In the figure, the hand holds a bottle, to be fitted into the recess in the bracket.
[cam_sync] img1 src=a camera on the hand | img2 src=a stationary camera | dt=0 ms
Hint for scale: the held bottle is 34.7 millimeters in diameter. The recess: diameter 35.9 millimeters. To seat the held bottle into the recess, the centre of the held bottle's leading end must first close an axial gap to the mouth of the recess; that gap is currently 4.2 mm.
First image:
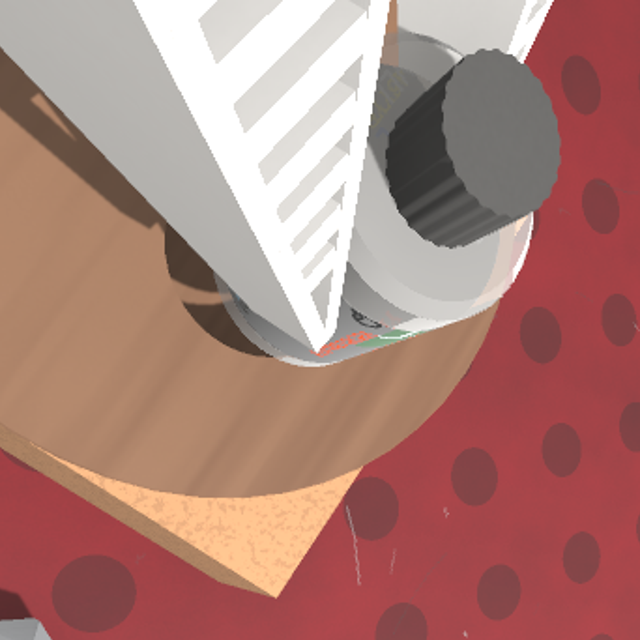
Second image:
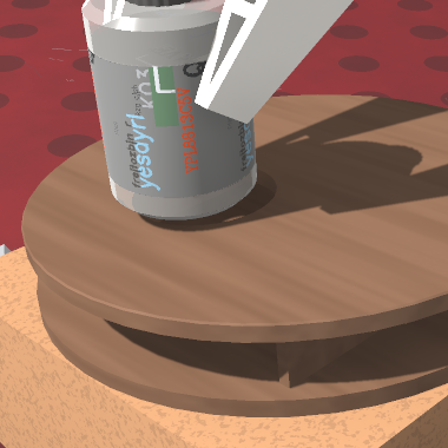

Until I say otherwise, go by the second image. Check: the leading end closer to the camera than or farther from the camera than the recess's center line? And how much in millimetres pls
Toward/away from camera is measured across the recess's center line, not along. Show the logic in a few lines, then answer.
The second image: leading end at (185, 186), recess at (204, 192)
The first image: leading end at (299, 273), recess at (262, 259)
Let g be the gap along the axis, d the offset away from the second image's camera, and s the offset to the right in the second image
s ≈ -4.5 mm
In the second image it looks 1.9 mm out along the axis: 0.91 g + 0.41 d = 1.9
In the first image it looks 3.7 mm out along the axis: 0.36 g - 0.84 d + 0.41 s = 3.7
Solving: g = 4.2 mm, d = -4.8 mm
Answer: 4.8 mm closer
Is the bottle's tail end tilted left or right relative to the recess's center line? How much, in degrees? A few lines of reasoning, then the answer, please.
Leading end at (185, 186)
30 mm back along its center line: (171, 68)
If it were straight, that would be at (168, 64)
The difference has a component of 2.7 px right
At about 4.51 px/mm, that's 2.7 / 4.51 = 0.6 mm
Its tail end leans asin(0.6 / 30) = 1° that way, so its leading end points left
Answer: 1° right
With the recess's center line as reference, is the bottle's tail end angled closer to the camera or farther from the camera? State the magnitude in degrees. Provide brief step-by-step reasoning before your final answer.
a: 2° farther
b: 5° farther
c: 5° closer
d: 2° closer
If it were straight, the bottle would be seen about 66° from end-on
It's seen about 61° from end-on
Its tail end leans 66 - 61 = 5° closer to the camera, so its leading end points farther from the camera
Answer: c
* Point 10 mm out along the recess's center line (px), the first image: (278, 245)
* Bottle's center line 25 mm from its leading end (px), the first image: (362, 231)
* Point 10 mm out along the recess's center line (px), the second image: (200, 155)
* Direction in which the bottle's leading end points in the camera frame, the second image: [0.02, 0.81, 0.58]
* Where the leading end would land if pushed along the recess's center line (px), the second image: (187, 202)
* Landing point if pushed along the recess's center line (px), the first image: (292, 278)
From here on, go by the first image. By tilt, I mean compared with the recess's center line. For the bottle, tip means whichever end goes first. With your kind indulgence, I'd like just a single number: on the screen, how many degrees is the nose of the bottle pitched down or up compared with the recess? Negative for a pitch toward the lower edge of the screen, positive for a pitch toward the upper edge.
-3°
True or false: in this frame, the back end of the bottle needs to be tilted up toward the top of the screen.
False
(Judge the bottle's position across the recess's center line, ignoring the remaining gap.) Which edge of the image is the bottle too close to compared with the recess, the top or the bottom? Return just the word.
bottom
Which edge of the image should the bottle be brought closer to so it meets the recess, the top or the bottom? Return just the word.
top
